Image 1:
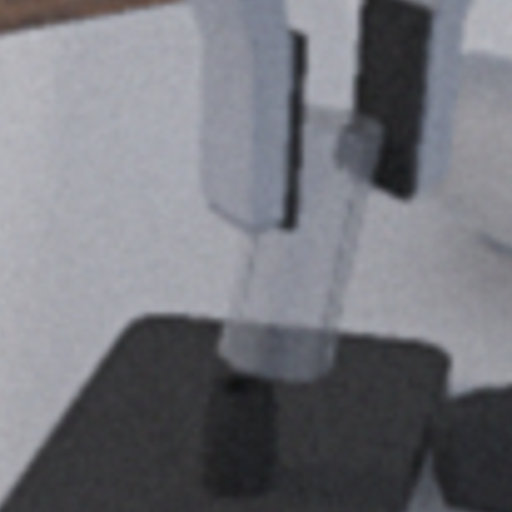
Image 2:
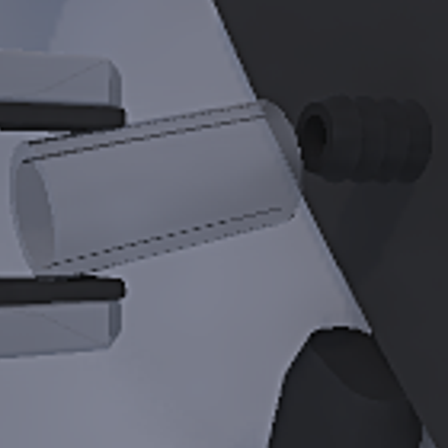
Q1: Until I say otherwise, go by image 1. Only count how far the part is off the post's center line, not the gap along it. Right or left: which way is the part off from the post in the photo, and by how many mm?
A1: Right, 4 mm
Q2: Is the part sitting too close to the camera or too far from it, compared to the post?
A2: Too close
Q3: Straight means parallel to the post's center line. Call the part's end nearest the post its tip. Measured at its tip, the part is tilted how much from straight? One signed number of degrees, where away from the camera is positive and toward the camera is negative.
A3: -6°
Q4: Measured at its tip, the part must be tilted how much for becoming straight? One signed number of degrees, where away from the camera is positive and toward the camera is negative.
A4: +6°
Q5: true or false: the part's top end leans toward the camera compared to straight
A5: false
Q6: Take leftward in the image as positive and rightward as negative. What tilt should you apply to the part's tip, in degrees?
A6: -9°
